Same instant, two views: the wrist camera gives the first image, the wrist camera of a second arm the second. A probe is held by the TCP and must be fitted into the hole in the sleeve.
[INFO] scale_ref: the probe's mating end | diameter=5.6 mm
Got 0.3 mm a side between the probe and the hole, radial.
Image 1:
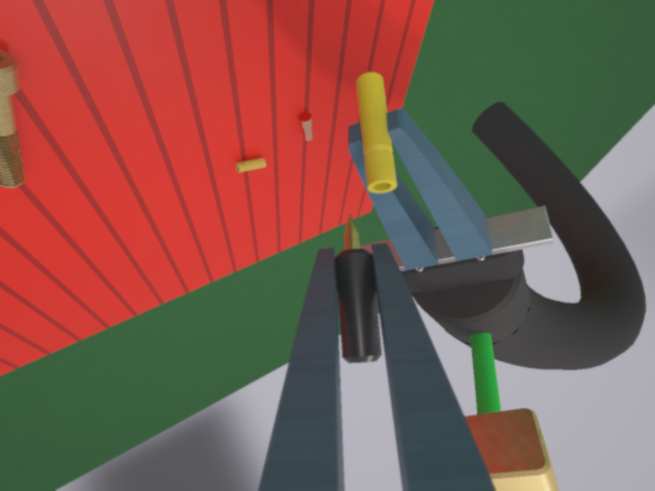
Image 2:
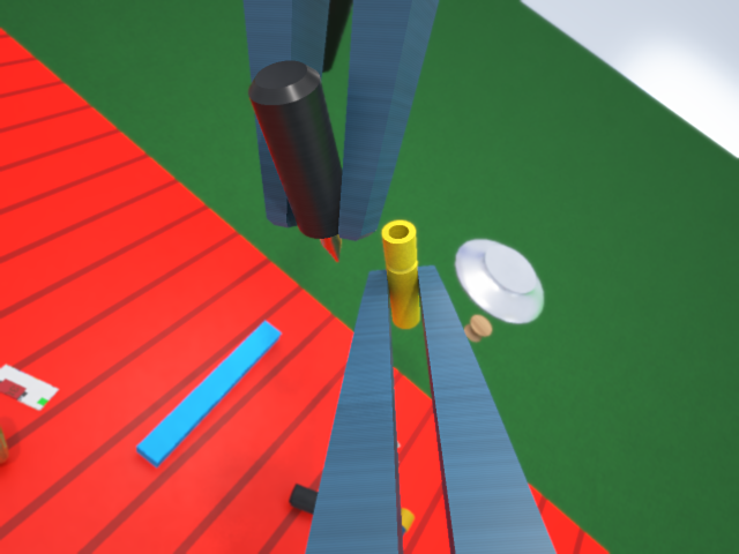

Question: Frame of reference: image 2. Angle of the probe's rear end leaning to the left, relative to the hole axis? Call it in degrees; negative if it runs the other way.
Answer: 2.1
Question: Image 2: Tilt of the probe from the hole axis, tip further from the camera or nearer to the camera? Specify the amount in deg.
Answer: further, 3.0°
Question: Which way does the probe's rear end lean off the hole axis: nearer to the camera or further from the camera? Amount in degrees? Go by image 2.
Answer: nearer, 3.0°
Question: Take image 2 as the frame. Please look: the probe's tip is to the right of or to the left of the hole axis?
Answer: left
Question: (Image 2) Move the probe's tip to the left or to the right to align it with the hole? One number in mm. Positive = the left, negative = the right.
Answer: -18
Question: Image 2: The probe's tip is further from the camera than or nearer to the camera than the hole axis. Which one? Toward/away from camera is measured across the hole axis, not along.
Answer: nearer
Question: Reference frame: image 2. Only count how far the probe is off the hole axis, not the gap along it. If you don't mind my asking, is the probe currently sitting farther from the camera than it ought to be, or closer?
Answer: closer
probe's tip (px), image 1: (350, 214)
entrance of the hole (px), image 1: (382, 186)
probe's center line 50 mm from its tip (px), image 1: (361, 350)
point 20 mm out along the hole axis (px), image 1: (389, 242)
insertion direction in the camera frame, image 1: [-0.08, -0.95, 0.30]
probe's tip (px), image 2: (337, 260)
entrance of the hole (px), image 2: (398, 231)
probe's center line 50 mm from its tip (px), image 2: (287, 94)
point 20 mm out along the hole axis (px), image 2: (393, 175)
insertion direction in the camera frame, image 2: [0.10, 0.66, 0.75]
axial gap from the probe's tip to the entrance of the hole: 2 mm
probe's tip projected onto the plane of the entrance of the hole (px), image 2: (338, 265)
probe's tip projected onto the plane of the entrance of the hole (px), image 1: (349, 209)
